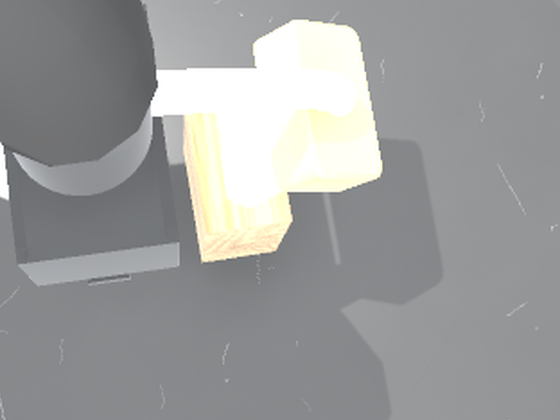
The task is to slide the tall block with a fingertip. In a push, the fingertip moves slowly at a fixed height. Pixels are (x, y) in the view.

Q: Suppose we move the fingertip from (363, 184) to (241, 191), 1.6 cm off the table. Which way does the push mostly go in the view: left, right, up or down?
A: left

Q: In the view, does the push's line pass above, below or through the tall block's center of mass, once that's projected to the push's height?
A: Through it

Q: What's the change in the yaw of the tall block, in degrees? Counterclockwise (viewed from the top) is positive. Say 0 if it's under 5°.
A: 0
